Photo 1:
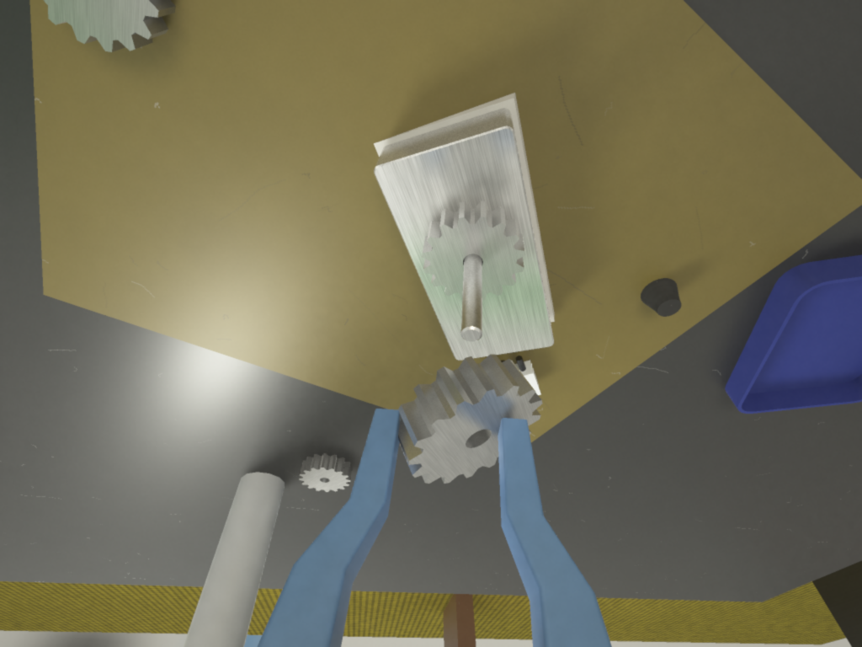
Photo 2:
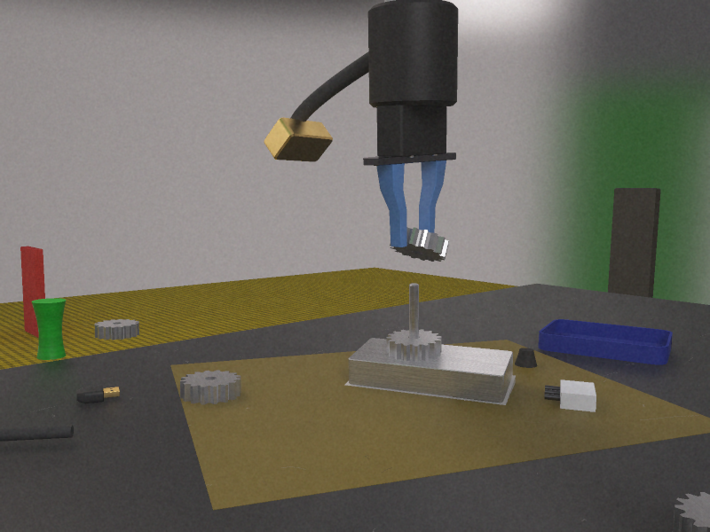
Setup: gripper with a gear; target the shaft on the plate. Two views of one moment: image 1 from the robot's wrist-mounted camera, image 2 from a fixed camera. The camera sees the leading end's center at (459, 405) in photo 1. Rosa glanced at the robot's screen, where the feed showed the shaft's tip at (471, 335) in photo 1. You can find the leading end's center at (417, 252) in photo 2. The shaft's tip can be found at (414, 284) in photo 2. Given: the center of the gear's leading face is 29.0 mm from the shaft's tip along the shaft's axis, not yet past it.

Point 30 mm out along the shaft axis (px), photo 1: (470, 399)
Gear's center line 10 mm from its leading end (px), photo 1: (472, 428)
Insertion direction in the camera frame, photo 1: [0.08, -0.70, 0.71]
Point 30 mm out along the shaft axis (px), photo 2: (414, 250)
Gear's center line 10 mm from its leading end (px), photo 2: (420, 241)
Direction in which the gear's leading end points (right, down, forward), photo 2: [-0.25, 0.95, -0.19]
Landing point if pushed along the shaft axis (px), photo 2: (417, 285)
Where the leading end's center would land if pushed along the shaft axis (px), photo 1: (461, 344)
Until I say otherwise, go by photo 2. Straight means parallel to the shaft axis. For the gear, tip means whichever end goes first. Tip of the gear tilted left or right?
Left
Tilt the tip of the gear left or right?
Right
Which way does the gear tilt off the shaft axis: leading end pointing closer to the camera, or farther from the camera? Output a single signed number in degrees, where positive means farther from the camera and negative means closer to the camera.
-25
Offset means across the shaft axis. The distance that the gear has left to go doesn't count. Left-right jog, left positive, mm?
2.8 mm
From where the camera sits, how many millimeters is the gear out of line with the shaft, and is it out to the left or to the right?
2.8 mm, to the right
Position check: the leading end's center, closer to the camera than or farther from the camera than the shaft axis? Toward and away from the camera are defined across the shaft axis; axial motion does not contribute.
Closer
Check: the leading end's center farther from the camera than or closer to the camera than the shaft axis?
Closer
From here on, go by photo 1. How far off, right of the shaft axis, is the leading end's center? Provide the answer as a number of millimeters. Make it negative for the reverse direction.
-3.7
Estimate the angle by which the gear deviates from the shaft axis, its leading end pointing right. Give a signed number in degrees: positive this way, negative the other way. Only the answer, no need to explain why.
-28
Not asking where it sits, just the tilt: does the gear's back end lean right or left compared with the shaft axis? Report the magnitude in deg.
Right, 28°
